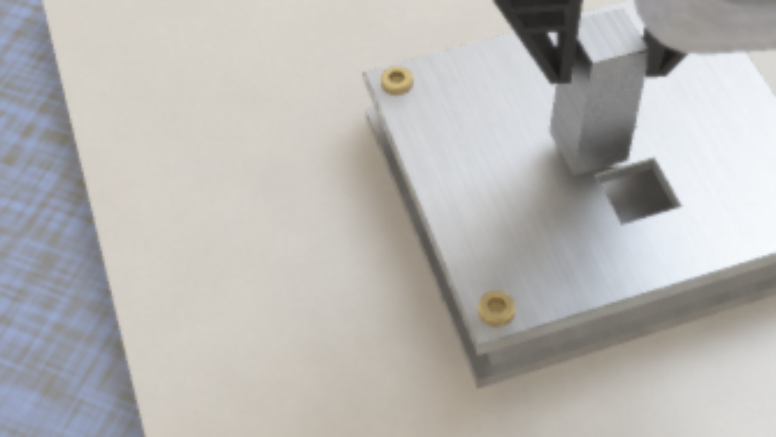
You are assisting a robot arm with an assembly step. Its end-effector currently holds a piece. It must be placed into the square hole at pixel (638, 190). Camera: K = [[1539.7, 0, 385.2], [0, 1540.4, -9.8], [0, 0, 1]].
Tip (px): (588, 147)
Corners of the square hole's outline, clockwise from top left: (597, 175), (653, 158), (680, 205), (622, 223)
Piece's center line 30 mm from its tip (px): (607, 36)
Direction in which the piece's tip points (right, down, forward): [-0.02, 0.72, 0.69]
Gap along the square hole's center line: 2 mm
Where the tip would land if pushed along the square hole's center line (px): (587, 155)
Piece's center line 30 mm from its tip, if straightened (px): (598, 41)
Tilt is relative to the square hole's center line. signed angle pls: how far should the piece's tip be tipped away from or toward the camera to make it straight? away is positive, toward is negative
+3.3°
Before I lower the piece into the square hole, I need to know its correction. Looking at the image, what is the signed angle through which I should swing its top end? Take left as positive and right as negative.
2.8°
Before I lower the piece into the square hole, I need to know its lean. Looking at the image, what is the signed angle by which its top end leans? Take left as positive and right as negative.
-2.8°
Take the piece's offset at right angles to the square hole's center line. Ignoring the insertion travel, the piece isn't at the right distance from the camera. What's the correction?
Bring it closer to the camera.
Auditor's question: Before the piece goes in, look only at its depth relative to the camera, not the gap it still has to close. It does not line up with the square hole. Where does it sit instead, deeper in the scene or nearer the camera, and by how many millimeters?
Deeper in the scene, 7 mm
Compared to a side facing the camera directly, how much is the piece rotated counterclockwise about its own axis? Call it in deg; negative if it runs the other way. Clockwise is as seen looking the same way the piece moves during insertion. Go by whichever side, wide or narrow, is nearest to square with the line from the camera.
+32.2
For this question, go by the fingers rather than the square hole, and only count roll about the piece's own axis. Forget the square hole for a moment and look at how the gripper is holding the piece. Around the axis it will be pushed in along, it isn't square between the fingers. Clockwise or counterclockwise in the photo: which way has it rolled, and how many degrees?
counterclockwise, 17.4 degrees
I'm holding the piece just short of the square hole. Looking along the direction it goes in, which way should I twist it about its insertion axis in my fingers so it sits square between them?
Clockwise
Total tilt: 4.3 degrees
